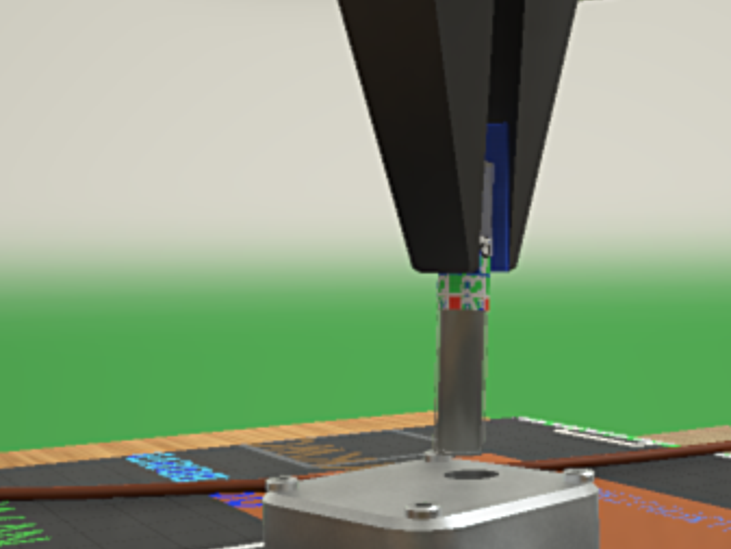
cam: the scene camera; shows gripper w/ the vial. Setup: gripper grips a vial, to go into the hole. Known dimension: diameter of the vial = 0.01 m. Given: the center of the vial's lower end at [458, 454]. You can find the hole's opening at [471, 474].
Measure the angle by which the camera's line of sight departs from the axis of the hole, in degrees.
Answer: 80
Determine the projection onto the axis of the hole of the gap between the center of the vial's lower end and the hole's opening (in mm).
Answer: 3.8
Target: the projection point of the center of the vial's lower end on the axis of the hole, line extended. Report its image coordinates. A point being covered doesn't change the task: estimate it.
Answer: [470, 455]
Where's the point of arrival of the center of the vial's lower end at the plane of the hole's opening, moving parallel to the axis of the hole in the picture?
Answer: [458, 473]
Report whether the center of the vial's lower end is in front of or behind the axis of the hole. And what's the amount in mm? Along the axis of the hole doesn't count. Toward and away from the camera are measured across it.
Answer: Unclear from this view: probably between 5.0 mm in front and 6.0 mm behind. I'd look again from closer, or from another side.
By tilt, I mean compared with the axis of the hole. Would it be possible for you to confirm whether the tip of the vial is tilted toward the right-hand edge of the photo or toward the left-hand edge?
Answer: It is tilted toward the left-hand edge.
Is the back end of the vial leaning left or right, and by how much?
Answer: Right, 3°
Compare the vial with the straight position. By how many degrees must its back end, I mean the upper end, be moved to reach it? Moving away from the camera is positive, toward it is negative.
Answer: -5°
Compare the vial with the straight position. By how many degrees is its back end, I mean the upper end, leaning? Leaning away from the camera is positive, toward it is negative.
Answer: +5°
